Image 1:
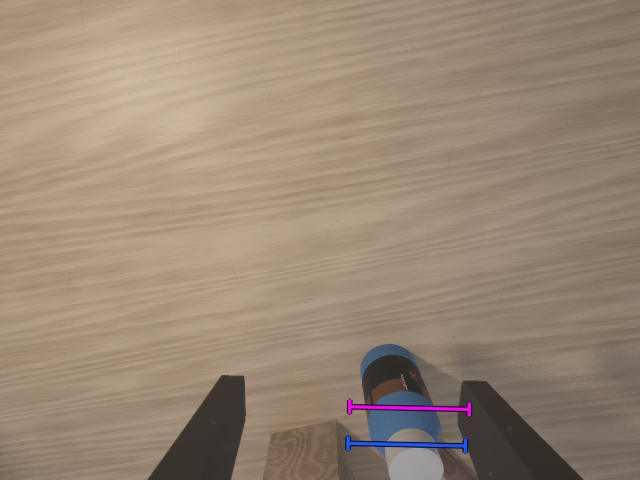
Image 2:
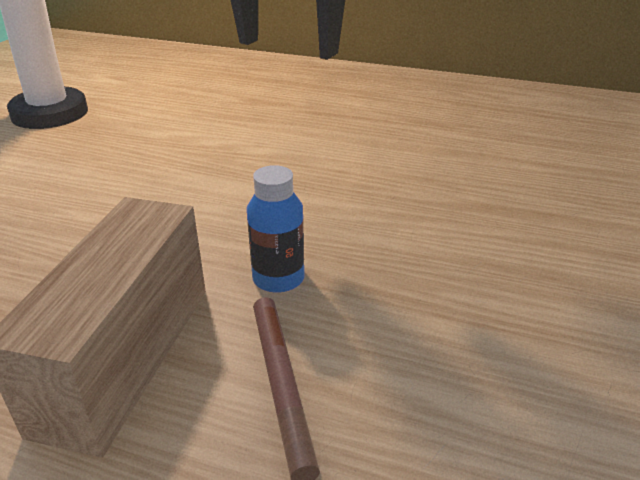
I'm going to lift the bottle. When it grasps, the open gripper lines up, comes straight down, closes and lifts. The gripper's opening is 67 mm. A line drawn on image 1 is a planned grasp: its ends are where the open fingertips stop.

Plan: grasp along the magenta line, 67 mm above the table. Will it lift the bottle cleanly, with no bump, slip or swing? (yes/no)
no
